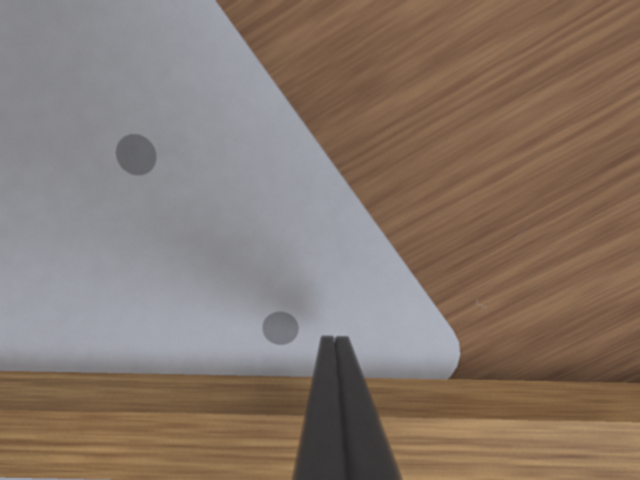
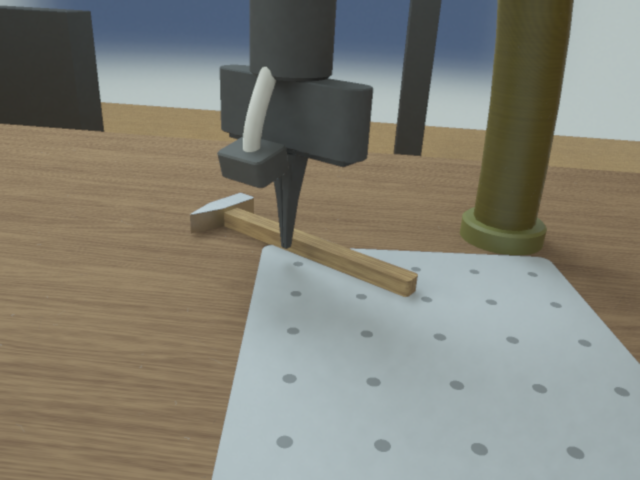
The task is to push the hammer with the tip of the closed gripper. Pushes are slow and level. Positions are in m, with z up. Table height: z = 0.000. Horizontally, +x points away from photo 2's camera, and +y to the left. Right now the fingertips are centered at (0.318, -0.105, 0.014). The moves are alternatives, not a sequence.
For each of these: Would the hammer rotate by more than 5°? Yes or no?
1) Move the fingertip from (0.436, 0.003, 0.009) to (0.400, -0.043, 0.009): No
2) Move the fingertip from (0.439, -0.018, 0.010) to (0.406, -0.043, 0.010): No
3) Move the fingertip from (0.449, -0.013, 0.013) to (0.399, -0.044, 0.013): No
